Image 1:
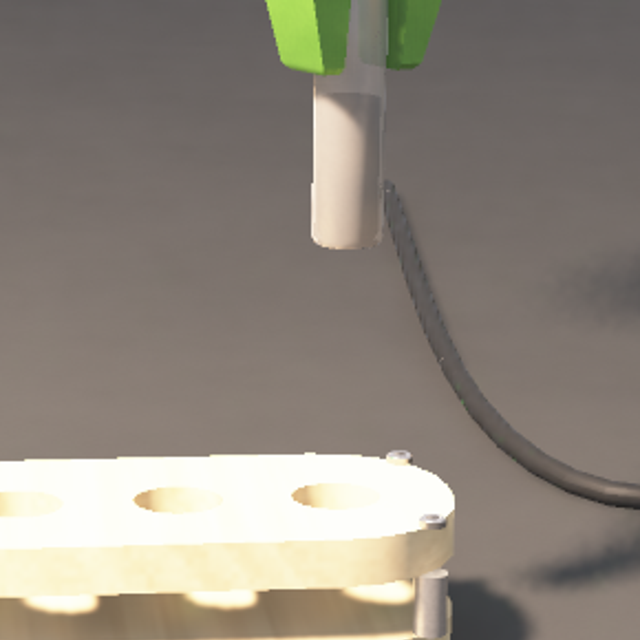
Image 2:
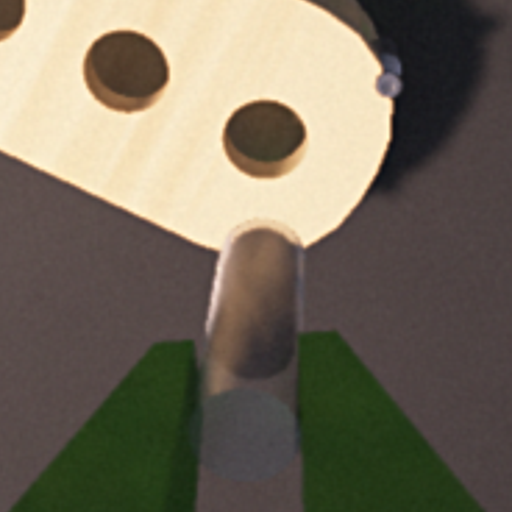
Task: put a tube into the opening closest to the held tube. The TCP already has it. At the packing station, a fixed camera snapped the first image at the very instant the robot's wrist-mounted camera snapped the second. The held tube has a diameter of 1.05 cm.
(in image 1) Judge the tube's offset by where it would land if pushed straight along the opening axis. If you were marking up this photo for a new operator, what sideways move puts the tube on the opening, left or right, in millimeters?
Left, 1 mm
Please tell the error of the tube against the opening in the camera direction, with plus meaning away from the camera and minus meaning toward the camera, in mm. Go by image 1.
+1 mm
